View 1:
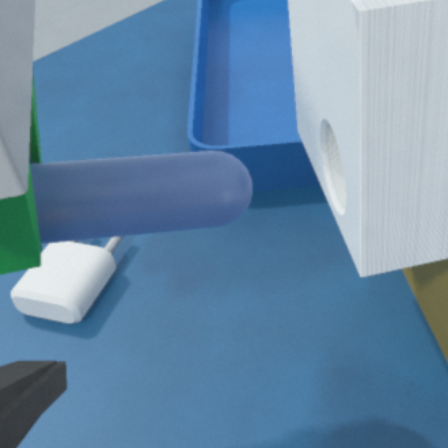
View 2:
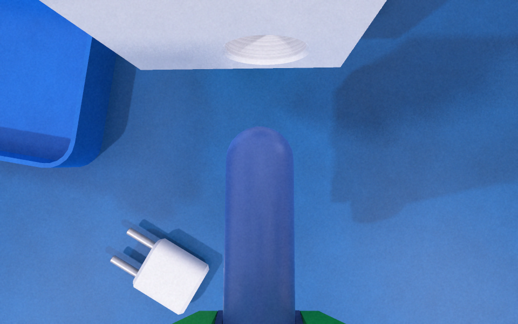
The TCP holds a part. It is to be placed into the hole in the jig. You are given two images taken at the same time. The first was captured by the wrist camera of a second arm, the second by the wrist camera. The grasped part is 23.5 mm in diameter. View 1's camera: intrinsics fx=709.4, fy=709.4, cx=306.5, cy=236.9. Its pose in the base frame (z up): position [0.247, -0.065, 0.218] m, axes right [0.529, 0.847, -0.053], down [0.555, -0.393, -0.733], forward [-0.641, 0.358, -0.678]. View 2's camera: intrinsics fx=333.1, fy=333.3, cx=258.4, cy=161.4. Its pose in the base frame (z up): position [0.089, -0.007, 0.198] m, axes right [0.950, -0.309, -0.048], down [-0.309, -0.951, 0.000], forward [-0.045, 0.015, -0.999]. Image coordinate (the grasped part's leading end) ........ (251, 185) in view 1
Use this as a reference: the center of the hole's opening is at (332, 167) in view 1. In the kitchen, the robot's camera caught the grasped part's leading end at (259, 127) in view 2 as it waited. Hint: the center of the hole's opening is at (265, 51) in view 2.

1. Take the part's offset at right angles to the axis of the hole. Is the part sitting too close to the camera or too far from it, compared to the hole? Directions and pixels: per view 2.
Too far
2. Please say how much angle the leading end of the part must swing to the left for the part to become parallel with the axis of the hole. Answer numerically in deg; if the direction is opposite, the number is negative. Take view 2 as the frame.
0
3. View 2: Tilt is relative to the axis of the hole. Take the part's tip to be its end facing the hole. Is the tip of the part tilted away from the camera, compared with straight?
Yes
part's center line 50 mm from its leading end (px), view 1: (84, 200)
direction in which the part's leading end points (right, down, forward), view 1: [0.97, -0.10, 0.23]
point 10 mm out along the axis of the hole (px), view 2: (265, 81)
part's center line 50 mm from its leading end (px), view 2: (259, 275)
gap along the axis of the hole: 25.7 mm
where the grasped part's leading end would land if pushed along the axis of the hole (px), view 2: (259, 54)
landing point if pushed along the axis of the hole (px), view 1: (330, 170)
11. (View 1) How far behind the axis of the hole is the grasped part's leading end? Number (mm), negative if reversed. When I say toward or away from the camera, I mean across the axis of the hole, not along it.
3.4
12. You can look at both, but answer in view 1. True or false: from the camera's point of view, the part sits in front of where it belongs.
False
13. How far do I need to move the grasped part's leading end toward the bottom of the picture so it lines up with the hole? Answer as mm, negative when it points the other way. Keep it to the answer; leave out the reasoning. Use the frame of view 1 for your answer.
-0.9
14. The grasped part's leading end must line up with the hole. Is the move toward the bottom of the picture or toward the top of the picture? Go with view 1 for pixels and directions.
up
